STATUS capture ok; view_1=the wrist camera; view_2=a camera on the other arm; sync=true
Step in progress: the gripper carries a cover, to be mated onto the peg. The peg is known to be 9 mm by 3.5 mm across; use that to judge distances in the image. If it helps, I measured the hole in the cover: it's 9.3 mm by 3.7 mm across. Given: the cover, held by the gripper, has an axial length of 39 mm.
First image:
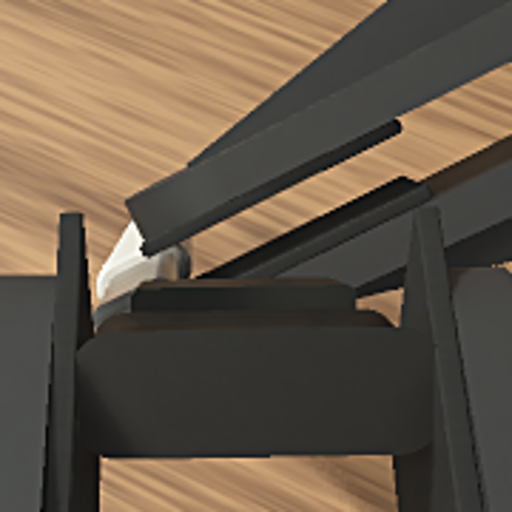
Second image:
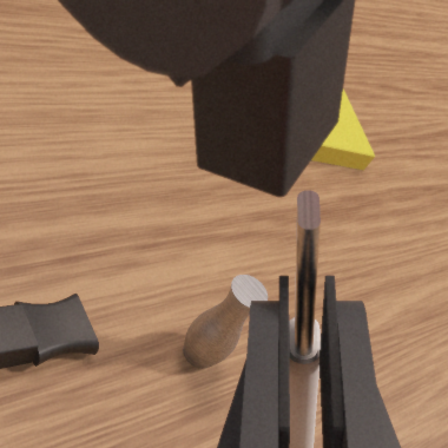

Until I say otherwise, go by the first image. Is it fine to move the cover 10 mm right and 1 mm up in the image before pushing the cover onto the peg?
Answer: Not yet. That move goes the wrong way. Tilt the cover's back end 3° down in the image, pivoting on its leading end. Roll it 25° counterclockwise, as seen from its back end. Move the cover 10 mm left and 1 mm up in the image. Then push it straight on.
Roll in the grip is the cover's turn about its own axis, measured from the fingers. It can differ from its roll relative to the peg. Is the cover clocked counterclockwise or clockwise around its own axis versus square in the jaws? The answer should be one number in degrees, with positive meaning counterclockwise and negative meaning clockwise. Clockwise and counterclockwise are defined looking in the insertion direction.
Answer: 0
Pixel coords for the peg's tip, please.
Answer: (134, 307)
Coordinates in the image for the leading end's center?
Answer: (237, 345)
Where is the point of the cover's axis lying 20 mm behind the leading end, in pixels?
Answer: (246, 366)
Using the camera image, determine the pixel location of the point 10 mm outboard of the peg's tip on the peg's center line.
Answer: (131, 319)
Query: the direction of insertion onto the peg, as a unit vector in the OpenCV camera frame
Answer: [-0.01, -0.17, 0.98]
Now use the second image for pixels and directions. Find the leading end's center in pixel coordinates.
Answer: (270, 143)
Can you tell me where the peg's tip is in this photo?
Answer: (308, 209)
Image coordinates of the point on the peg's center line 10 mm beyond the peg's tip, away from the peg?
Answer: (310, 155)
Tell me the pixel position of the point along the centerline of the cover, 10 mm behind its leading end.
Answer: (273, 70)
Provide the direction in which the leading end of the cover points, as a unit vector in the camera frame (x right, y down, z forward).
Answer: [-0.05, 0.57, 0.82]
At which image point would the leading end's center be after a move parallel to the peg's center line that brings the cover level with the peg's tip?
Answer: (272, 245)
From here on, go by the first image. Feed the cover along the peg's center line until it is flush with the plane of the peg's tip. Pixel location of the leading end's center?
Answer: (232, 321)
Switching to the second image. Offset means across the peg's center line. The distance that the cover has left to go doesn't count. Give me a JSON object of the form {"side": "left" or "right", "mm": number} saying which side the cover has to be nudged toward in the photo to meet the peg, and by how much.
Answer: {"side": "right", "mm": 5}
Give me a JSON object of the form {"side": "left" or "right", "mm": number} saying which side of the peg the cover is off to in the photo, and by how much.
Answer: {"side": "left", "mm": 5}
